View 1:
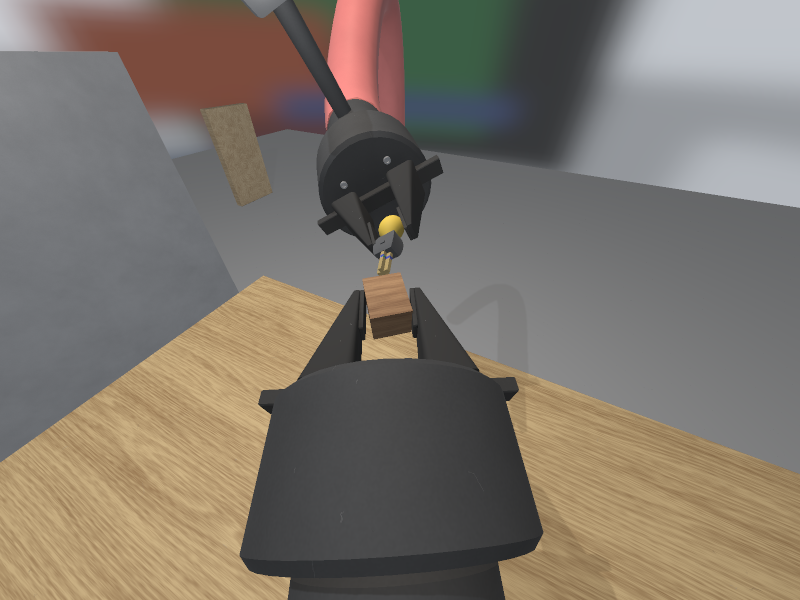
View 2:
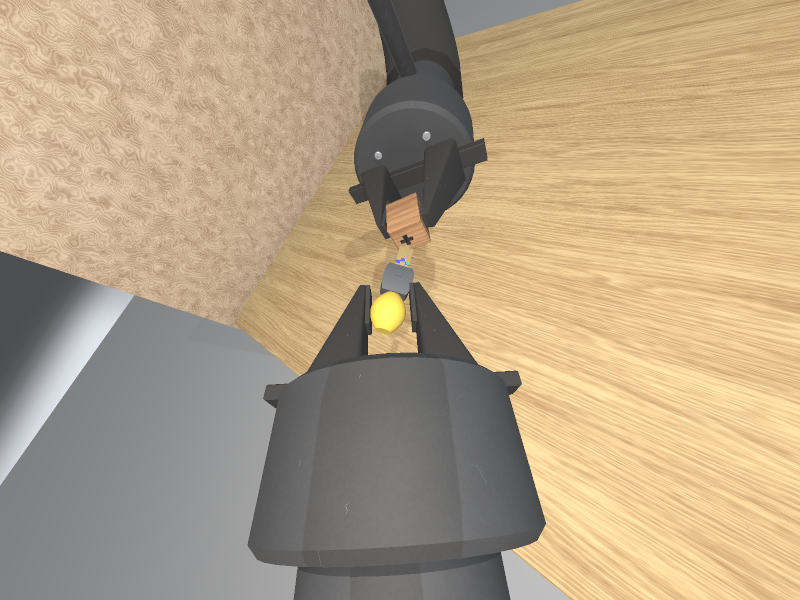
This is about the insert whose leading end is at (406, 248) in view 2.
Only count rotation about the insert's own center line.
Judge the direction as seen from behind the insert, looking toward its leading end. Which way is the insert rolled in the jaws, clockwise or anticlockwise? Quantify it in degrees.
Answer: Clockwise, 10 degrees

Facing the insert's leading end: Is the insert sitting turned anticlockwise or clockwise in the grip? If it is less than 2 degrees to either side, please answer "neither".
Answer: Anticlockwise
